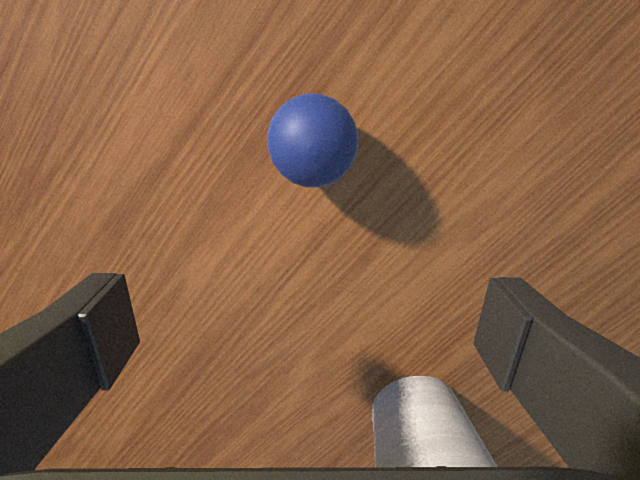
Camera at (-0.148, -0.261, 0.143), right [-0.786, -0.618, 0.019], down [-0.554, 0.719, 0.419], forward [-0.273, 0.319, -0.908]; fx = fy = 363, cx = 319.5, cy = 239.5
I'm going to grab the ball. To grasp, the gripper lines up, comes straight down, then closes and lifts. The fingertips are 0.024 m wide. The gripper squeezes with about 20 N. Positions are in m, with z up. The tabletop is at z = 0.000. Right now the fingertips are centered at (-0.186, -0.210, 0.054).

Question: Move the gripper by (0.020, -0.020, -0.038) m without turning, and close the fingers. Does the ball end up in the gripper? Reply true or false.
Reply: true

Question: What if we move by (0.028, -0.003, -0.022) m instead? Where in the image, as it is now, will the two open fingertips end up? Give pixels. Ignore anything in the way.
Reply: (87, 217) and (401, 222)

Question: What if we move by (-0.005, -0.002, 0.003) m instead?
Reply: (147, 320) and (500, 323)
